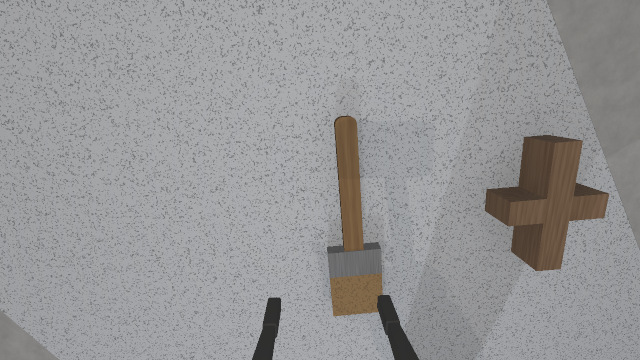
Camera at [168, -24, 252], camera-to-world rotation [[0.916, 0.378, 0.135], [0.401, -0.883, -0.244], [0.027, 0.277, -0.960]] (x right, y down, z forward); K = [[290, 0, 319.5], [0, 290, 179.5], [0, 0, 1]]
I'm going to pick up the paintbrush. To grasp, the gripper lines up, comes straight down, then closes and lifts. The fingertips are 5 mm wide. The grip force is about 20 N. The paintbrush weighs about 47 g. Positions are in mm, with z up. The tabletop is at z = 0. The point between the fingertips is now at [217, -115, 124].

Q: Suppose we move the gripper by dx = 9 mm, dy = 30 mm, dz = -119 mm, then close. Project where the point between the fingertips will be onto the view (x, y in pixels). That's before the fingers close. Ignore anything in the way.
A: [344, 188]

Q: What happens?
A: It's held firmly, and lifts cleanly.

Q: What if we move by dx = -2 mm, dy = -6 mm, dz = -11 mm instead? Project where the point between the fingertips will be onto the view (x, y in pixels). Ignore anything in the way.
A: [320, 295]

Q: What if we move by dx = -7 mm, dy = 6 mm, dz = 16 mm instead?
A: [322, 310]

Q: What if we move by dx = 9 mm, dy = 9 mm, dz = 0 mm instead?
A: [352, 294]
